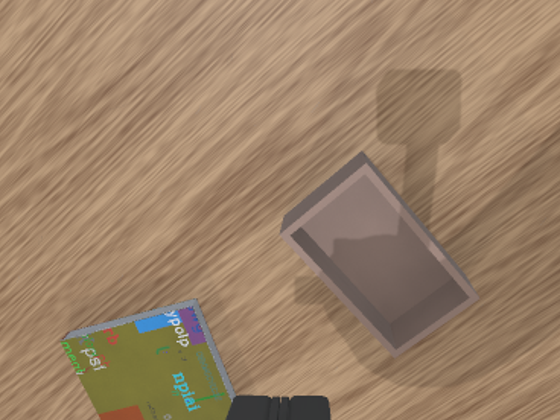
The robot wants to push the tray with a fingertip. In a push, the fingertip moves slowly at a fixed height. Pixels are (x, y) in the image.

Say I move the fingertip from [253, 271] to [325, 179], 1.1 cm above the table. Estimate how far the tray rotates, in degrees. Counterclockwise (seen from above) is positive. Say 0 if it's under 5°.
-36
